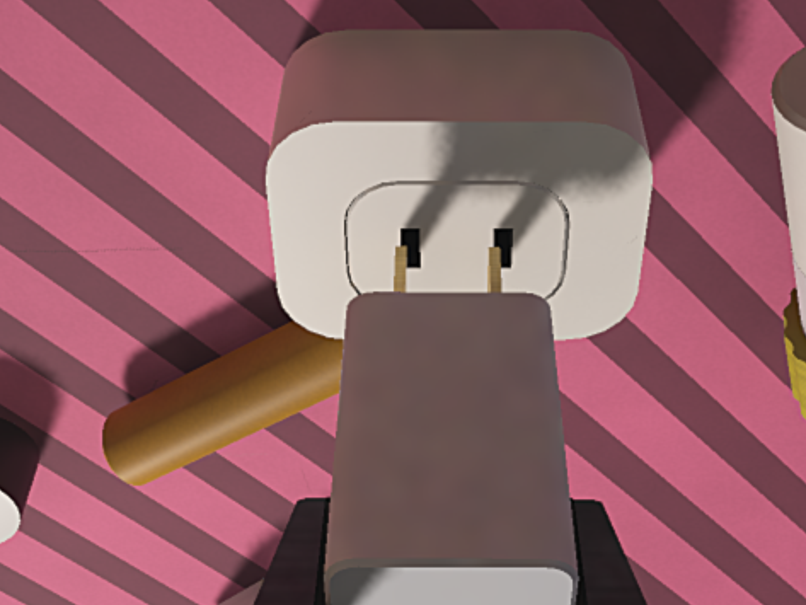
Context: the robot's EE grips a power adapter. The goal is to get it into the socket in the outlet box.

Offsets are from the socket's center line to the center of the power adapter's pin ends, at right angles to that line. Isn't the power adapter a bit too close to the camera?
No
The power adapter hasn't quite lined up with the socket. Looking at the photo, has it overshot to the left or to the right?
It has overshot to the left.
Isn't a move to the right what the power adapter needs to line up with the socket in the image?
Yes
